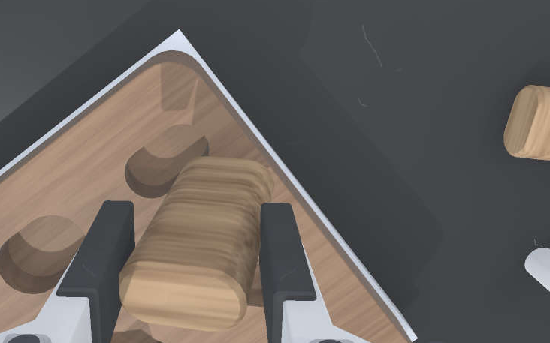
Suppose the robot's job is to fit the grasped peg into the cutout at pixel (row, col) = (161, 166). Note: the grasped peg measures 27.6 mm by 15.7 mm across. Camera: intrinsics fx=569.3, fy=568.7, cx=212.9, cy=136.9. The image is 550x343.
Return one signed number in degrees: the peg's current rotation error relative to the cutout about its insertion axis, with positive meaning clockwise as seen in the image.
37

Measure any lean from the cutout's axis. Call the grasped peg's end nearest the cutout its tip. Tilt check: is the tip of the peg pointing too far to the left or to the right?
right

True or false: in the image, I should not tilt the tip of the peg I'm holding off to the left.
False

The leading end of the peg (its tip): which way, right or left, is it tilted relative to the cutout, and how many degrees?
Right, 14°

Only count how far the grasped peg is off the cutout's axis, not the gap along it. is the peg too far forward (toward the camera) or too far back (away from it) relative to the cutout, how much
too far back, 4 mm

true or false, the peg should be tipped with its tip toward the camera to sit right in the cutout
false

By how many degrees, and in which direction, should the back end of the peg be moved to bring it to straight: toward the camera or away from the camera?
7°, toward the camera

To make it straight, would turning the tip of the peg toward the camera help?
No

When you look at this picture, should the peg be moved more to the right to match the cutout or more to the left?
left

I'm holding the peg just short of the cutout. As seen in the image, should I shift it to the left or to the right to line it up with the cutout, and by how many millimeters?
To the left, 18 mm

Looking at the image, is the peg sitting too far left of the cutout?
No
